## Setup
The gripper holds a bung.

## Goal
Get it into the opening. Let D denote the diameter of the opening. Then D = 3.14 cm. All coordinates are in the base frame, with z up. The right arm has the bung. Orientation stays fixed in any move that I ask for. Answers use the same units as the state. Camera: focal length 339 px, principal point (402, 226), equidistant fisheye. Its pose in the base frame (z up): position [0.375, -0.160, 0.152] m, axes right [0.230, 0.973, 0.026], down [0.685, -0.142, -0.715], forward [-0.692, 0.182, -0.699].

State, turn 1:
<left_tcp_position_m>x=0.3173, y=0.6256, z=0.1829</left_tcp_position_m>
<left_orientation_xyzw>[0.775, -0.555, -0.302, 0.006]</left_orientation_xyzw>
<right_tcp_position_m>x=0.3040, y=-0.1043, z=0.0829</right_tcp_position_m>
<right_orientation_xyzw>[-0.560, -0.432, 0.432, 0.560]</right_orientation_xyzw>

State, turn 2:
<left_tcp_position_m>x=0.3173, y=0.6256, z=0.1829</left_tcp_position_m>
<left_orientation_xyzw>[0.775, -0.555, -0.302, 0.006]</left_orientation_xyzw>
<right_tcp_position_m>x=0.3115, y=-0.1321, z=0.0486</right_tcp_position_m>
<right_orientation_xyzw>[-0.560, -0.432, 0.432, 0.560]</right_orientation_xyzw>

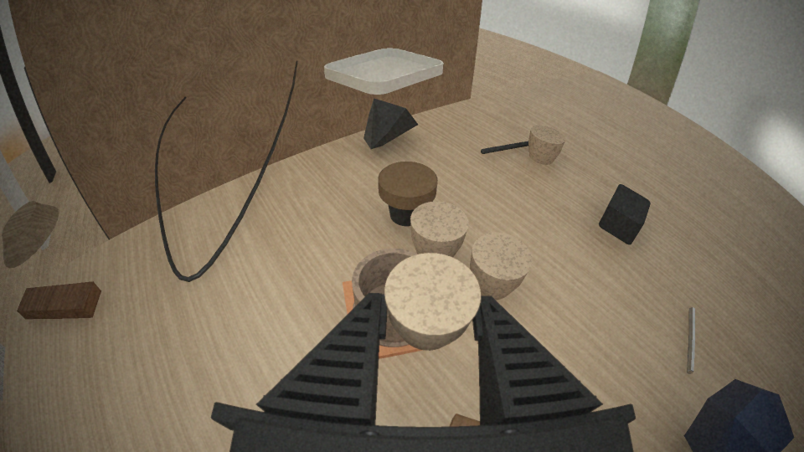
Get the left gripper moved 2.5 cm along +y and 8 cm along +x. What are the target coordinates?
x=0.3973, y=0.6506, z=0.1829
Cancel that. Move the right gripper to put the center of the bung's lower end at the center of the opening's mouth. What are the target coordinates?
x=0.2844, y=-0.1395, z=0.0444
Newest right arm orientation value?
[-0.560, -0.432, 0.432, 0.560]
